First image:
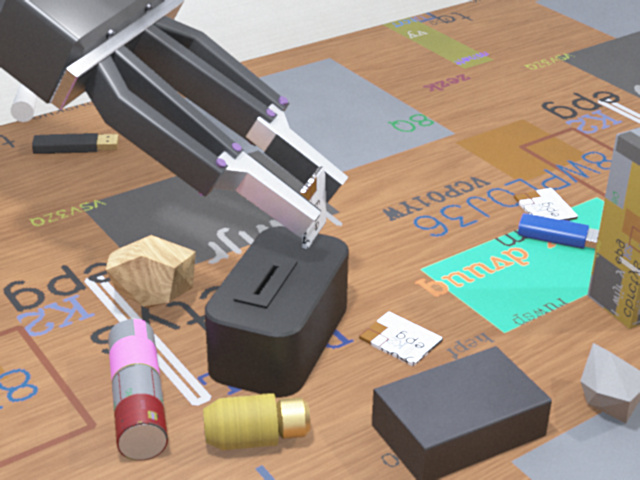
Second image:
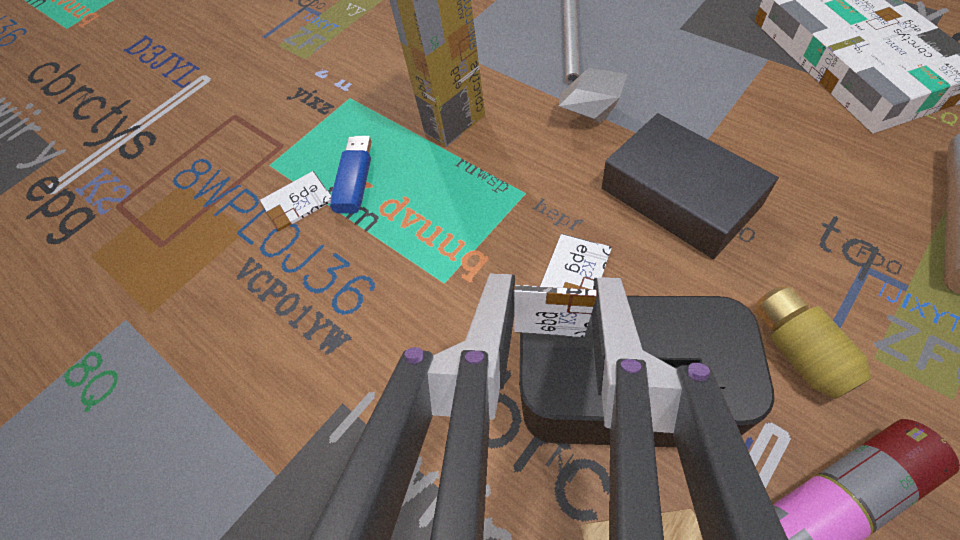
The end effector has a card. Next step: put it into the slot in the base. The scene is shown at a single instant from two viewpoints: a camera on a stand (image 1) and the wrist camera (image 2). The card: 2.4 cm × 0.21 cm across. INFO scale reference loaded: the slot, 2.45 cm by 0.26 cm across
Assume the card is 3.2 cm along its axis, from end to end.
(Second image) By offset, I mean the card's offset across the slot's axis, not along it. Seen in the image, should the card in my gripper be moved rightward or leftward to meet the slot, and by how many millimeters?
Rightward, 39 mm
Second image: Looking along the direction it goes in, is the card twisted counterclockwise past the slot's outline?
No.
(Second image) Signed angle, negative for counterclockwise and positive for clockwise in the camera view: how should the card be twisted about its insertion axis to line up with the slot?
-2°
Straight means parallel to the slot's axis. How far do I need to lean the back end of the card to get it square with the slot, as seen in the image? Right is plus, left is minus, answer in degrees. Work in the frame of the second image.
-3°
